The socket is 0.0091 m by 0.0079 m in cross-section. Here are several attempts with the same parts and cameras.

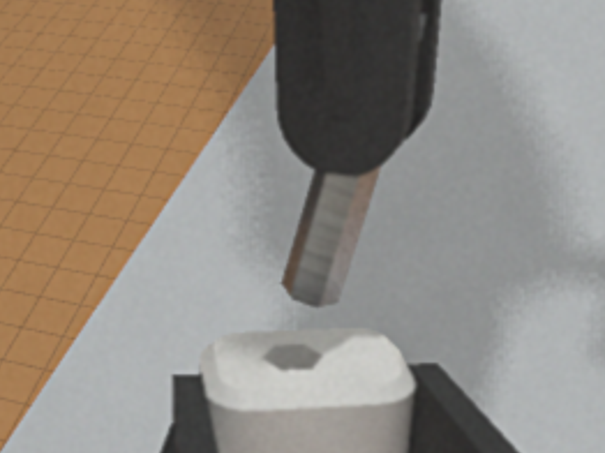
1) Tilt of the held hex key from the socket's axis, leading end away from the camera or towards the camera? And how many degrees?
towards, 2.7°
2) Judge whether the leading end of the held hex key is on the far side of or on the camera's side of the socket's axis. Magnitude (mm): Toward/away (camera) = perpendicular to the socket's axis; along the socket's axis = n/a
far side, 0.3 mm
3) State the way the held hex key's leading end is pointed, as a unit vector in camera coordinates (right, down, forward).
[-0.23, 0.91, 0.34]

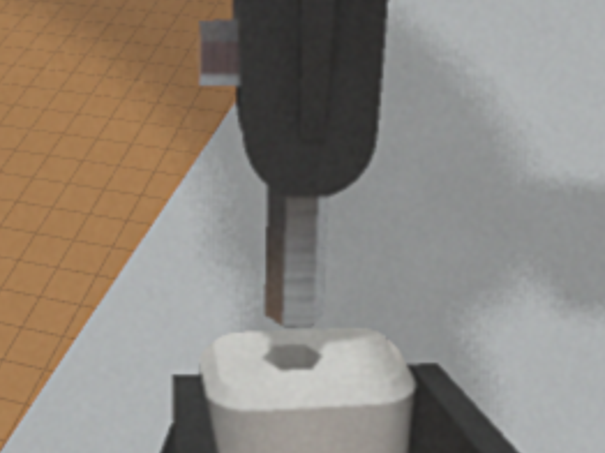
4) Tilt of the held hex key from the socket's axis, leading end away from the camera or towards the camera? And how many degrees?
towards, 0.2°
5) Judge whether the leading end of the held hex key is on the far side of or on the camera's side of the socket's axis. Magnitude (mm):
camera's side, 0.1 mm
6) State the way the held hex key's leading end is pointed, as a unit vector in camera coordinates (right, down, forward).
[0.01, 0.93, 0.36]

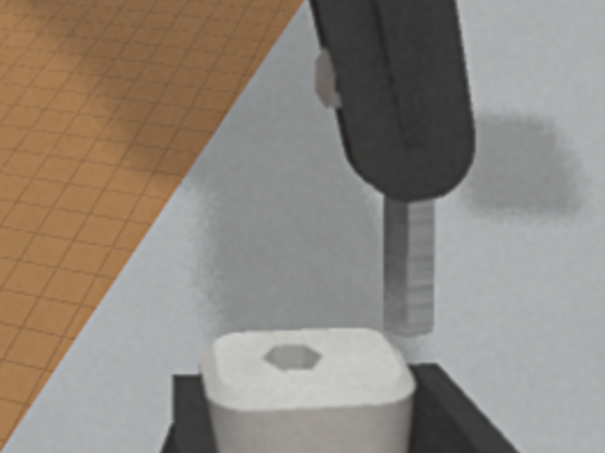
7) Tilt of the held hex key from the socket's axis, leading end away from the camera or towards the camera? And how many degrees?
towards, 11.0°
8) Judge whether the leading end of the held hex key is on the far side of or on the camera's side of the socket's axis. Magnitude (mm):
far side, 8.6 mm
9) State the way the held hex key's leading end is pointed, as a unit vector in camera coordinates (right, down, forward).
[0.03, 0.98, 0.17]
